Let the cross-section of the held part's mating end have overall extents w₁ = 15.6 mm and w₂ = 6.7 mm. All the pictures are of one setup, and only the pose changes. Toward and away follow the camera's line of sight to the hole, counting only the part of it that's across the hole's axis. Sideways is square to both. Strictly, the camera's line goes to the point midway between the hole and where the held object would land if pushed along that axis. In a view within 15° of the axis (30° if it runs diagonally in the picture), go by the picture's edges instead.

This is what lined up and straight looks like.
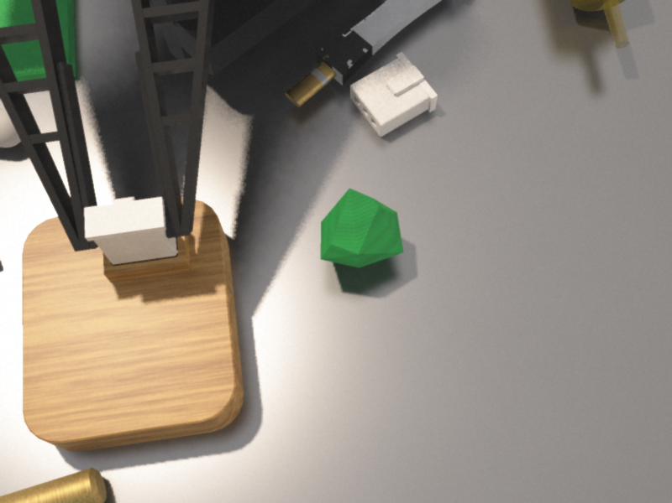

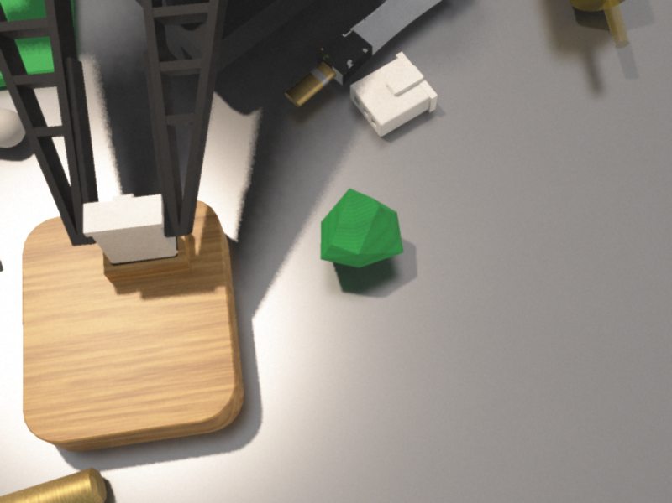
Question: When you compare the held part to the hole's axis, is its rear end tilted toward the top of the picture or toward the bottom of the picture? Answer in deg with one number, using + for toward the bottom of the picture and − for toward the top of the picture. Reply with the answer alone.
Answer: -3
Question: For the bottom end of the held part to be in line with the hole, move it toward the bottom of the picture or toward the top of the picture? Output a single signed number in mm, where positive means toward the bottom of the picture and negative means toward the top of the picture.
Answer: 0.0
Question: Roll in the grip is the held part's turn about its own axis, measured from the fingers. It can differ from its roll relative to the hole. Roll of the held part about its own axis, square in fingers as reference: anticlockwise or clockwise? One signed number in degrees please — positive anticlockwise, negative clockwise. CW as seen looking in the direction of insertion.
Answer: 2
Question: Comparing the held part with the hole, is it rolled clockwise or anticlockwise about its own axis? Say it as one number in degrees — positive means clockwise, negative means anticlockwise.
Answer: 2
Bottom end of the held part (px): x=143, y=247

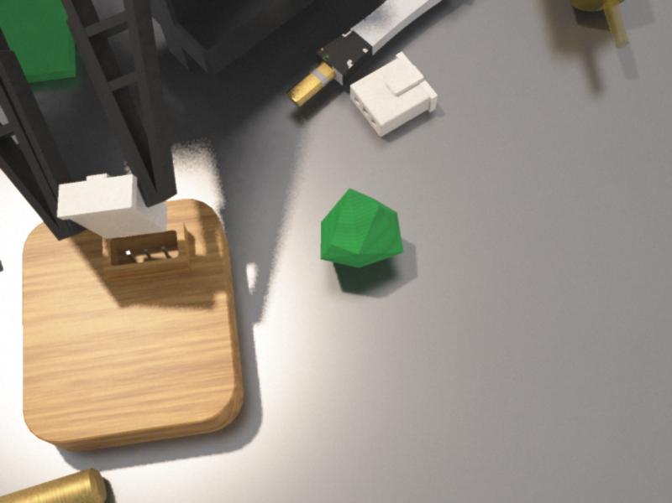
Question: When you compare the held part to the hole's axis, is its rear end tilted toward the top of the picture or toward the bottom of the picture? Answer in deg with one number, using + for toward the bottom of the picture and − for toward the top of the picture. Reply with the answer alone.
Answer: 5
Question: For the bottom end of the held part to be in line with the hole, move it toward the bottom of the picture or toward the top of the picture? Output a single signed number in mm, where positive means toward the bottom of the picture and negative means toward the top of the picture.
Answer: 2.3
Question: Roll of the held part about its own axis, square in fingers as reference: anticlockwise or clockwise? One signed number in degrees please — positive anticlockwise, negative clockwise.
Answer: -13
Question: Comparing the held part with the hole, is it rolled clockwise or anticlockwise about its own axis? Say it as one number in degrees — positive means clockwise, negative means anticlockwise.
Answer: 7
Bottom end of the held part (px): x=136, y=221

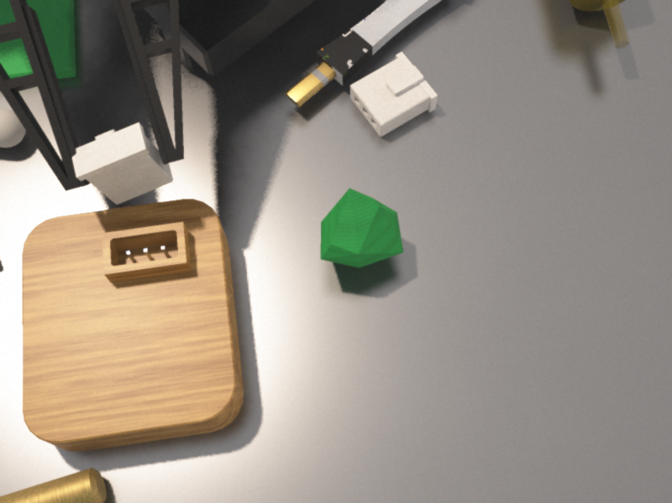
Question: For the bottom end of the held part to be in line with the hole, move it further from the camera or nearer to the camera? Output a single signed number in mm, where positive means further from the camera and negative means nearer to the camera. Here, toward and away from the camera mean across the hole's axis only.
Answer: -14.8
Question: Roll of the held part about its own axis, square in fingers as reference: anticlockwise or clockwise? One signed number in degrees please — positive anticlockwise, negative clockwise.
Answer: 0
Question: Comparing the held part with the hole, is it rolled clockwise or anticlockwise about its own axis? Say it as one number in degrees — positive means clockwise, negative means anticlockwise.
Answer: -10
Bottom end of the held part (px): x=142, y=182

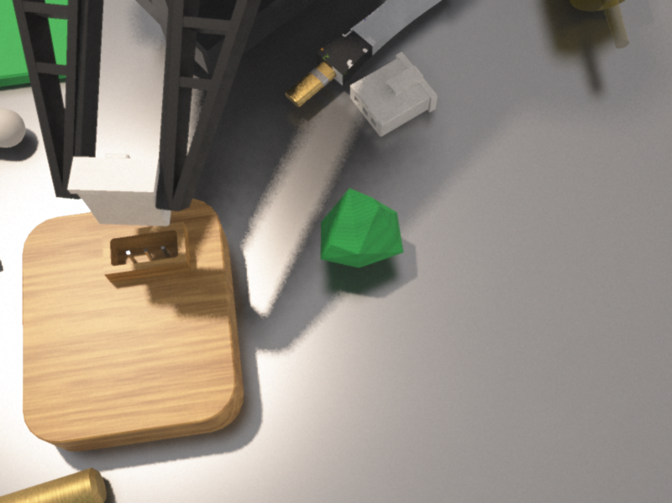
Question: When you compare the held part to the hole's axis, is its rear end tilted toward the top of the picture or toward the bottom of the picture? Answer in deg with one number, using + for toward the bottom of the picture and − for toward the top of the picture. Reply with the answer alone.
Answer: 0
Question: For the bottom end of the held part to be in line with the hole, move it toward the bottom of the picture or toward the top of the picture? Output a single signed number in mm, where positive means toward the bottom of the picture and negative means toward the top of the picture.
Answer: 1.1
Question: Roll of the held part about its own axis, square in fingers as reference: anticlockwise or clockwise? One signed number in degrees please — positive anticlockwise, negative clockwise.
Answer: 5
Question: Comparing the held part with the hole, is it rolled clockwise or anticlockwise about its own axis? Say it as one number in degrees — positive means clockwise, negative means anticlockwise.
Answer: 11
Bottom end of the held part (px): x=135, y=211

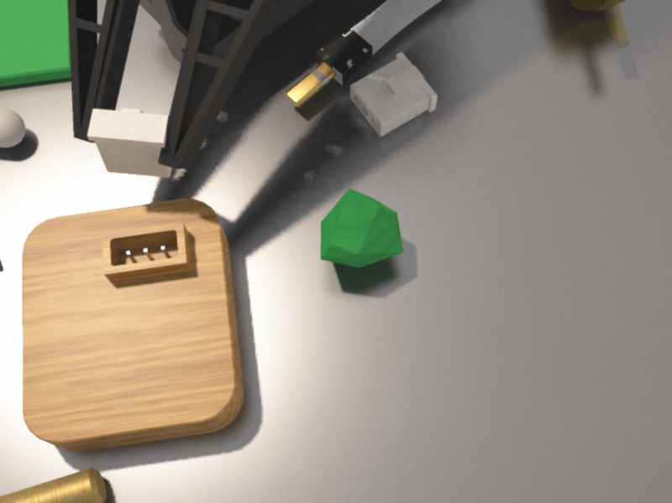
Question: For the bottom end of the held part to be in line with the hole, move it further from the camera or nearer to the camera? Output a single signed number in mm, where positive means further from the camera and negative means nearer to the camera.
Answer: -19.8
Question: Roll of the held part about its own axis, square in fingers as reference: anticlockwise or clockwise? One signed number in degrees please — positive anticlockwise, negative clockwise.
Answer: 15
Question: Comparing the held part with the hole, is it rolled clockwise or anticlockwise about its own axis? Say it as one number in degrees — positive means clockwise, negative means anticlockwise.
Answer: 12
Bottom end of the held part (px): x=140, y=163
